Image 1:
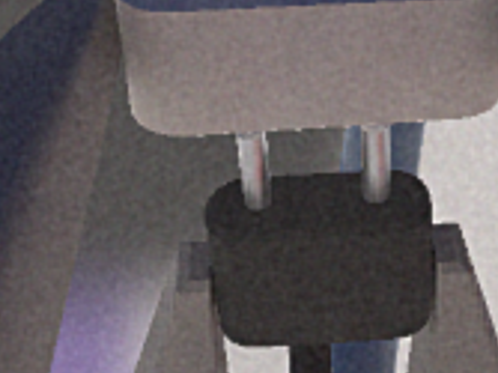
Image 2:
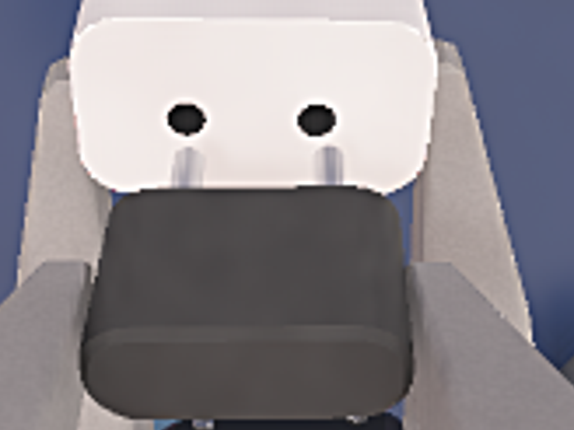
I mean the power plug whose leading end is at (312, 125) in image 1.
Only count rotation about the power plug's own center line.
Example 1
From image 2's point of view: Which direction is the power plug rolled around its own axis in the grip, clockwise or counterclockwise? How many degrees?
3 degrees counterclockwise
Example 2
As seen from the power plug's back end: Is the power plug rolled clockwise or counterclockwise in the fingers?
Counterclockwise
